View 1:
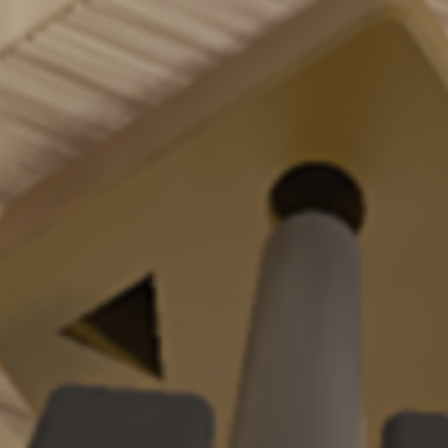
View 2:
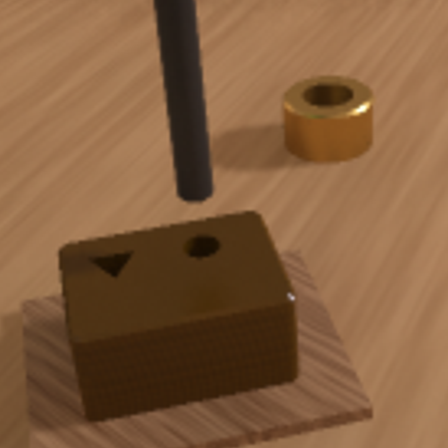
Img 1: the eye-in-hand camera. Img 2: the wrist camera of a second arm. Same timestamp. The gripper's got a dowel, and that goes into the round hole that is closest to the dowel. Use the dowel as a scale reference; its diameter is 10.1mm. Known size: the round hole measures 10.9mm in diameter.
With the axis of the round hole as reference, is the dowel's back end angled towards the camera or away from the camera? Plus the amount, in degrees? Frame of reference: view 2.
0.0 deg
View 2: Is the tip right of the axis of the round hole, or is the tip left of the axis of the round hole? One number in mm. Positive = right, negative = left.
0
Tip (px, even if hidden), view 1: (311, 259)
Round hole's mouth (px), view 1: (315, 209)
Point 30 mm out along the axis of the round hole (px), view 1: (308, 303)
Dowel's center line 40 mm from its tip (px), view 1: (298, 422)
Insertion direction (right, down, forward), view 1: [0.00, -0.30, 0.96]
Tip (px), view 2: (195, 194)
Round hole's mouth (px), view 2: (201, 246)
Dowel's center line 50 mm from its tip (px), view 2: (176, 20)
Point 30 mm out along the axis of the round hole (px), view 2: (191, 153)
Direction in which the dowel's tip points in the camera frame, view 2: [0.07, 0.82, 0.57]
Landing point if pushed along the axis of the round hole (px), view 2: (201, 246)
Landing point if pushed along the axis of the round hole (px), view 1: (315, 209)
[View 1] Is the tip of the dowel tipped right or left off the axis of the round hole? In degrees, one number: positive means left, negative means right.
0.0
